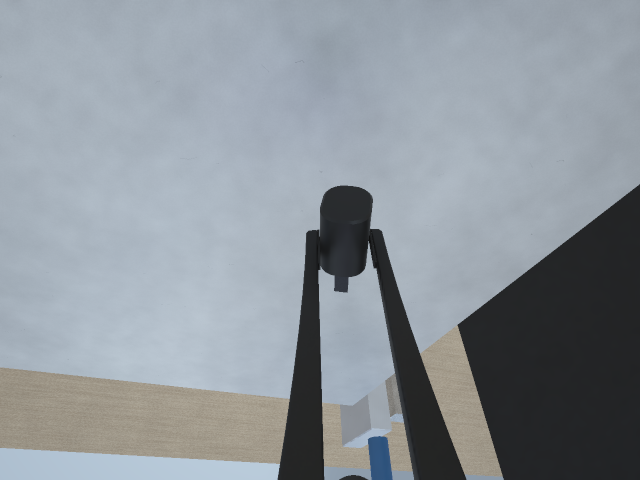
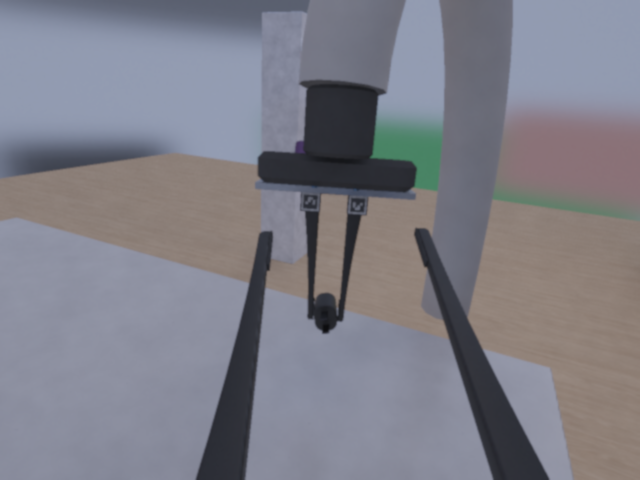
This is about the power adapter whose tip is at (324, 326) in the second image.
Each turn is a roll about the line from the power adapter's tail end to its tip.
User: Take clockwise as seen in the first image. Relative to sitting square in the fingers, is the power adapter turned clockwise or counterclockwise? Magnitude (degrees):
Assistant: Clockwise, 11°
